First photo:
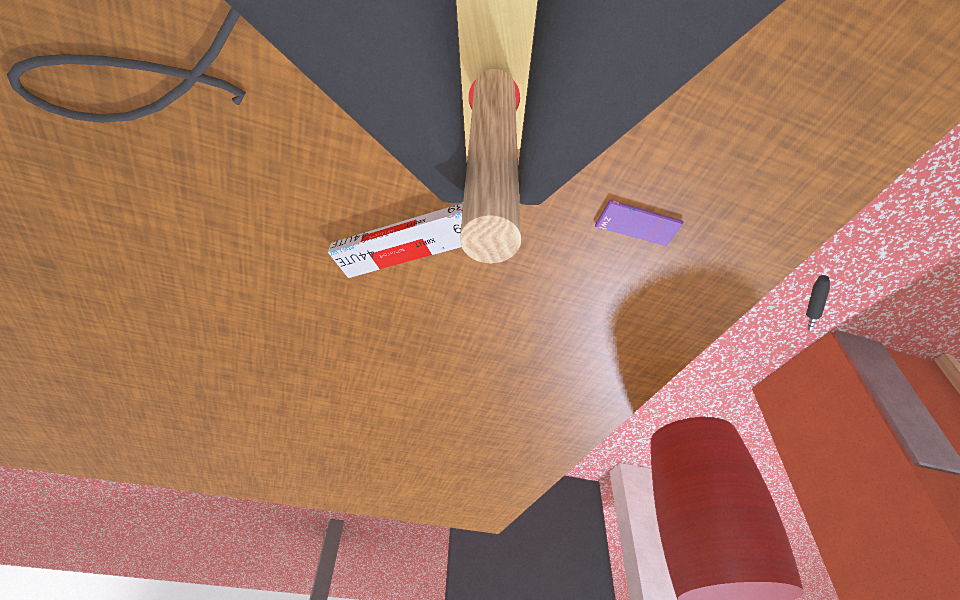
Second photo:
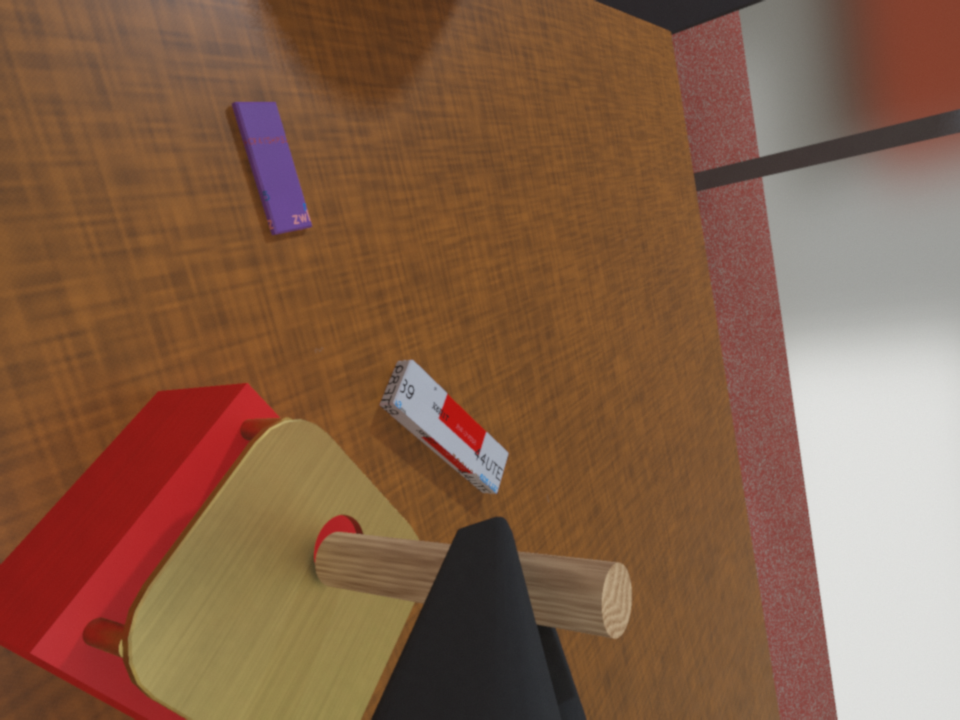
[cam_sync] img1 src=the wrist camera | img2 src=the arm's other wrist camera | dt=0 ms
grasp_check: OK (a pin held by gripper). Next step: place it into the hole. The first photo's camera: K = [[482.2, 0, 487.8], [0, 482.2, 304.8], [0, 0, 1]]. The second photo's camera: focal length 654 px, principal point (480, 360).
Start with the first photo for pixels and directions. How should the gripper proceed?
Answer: Move the pin 3 mm away from the camera. Then guide it straight in.
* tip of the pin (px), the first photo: (494, 90)
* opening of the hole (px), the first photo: (494, 98)
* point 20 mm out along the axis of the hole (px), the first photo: (493, 131)
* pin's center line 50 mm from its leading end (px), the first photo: (491, 187)
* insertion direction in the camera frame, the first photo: [0.02, -0.73, 0.68]
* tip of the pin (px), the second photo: (335, 559)
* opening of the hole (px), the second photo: (340, 548)
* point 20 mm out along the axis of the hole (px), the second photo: (405, 557)
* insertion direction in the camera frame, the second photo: [-0.81, 0.08, 0.58]
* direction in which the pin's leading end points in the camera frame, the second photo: [-0.81, 0.08, 0.58]
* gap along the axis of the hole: 1 mm
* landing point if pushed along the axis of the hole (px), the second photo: (332, 558)
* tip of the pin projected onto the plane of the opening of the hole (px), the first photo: (494, 88)
